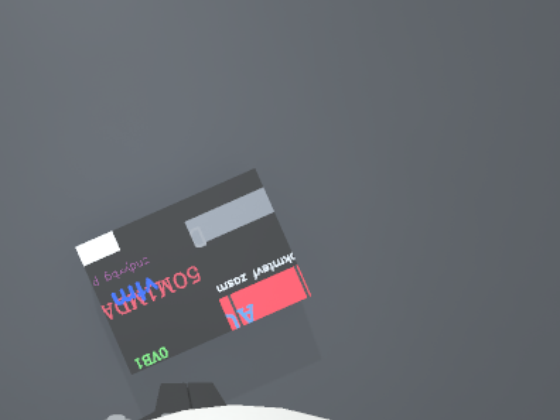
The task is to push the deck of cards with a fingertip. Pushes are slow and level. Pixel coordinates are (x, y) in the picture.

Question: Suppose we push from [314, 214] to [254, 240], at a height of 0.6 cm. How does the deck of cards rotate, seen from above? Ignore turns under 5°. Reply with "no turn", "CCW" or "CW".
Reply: no turn
